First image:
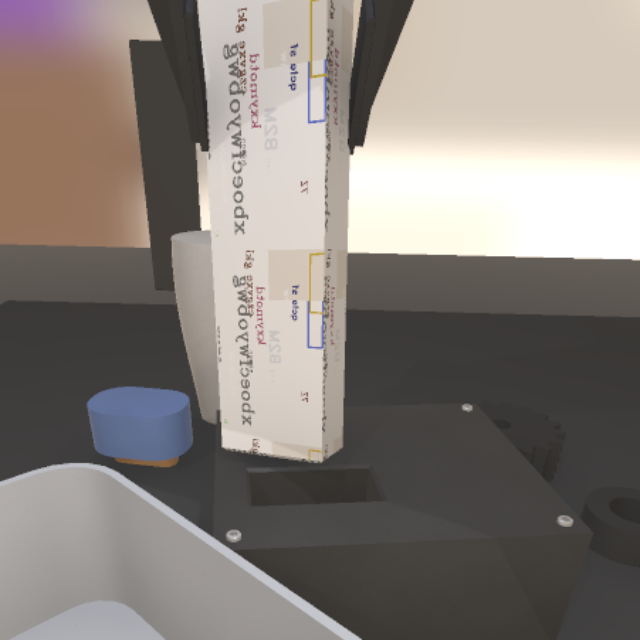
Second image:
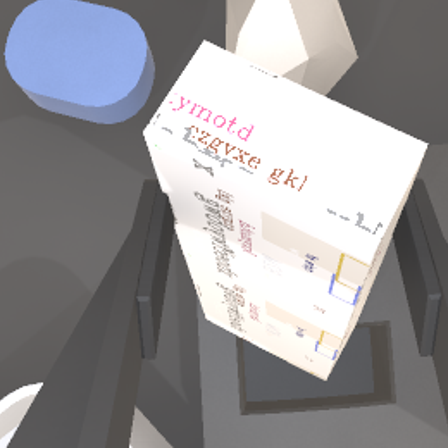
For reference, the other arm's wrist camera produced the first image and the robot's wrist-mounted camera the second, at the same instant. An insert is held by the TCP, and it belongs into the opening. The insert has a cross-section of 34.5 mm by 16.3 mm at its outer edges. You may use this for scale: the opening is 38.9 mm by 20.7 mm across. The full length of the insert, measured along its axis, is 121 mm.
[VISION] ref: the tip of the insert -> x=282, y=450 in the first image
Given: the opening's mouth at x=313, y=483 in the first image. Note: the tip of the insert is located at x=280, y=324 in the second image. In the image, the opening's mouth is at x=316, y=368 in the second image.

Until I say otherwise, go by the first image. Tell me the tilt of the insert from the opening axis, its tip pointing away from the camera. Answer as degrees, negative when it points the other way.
-11

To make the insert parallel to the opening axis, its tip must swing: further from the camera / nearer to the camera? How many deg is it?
11° further
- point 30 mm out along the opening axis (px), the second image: x=323, y=372

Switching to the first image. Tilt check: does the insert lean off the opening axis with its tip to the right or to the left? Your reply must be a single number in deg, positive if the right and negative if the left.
+1
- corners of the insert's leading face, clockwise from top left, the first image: x=227, y=450, x=249, y=439, x=337, y=451, x=319, y=463
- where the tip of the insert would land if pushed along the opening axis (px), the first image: x=282, y=465
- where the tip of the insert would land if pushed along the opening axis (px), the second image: x=280, y=324
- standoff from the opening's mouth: 0.53 cm
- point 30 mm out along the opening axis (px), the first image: x=317, y=391

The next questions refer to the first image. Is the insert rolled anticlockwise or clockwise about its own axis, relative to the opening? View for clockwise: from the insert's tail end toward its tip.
clockwise

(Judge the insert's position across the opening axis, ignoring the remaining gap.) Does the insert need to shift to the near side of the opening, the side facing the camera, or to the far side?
near

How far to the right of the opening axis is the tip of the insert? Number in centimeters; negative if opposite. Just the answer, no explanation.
-1.00

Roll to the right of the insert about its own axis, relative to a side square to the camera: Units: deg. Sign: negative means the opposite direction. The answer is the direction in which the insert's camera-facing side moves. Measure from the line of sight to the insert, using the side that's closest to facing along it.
-27
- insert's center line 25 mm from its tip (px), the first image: x=281, y=371
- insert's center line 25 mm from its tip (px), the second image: x=281, y=302

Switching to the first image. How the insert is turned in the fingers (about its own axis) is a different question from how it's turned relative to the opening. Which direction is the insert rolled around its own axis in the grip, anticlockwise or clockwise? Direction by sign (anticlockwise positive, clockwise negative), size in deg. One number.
-29

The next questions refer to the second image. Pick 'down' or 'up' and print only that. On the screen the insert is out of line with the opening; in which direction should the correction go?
down

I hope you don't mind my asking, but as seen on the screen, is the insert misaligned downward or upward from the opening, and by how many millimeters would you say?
Upward, 12.0 mm
